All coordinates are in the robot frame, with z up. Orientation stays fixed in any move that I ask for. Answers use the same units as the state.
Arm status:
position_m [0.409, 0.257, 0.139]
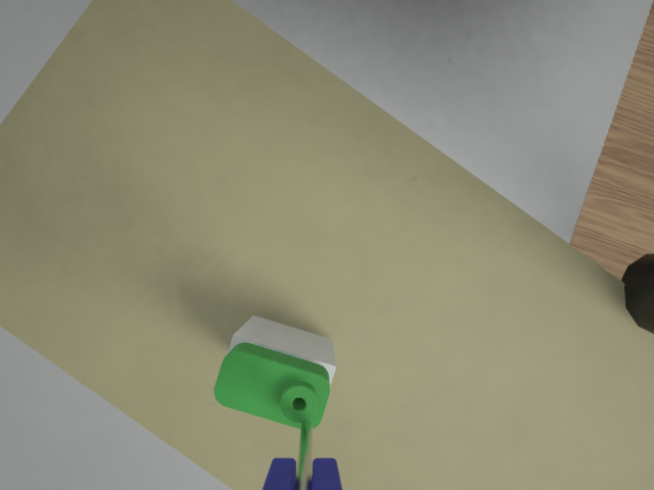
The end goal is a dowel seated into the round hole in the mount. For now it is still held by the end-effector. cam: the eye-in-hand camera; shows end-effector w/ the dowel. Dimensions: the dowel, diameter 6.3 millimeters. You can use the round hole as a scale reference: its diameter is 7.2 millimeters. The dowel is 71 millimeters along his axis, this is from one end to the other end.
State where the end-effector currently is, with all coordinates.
[0.409, 0.257, 0.139]
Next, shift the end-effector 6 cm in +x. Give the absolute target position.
[0.469, 0.257, 0.139]
